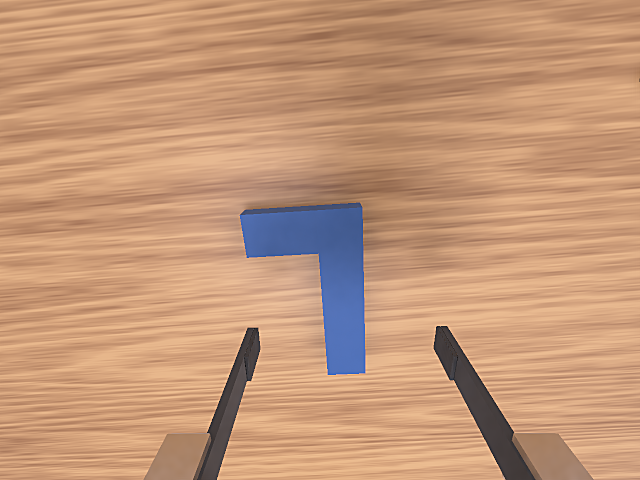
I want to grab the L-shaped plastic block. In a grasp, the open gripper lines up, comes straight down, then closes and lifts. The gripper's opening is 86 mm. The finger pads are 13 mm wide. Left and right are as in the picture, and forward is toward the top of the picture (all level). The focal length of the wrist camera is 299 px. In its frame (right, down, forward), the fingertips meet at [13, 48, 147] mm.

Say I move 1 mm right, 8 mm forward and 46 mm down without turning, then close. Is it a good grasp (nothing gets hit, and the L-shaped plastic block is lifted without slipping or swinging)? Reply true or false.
true

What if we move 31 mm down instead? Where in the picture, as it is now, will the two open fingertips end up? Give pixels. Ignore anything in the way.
[270, 304] and [416, 302]

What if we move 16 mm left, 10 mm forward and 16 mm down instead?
[234, 303] and [396, 302]

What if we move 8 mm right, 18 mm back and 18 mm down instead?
[282, 343] and [434, 342]

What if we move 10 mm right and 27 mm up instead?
[269, 380] and [481, 379]

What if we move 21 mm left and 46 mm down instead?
[241, 291] and [376, 289]

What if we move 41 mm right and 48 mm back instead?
[340, 411] and [498, 411]
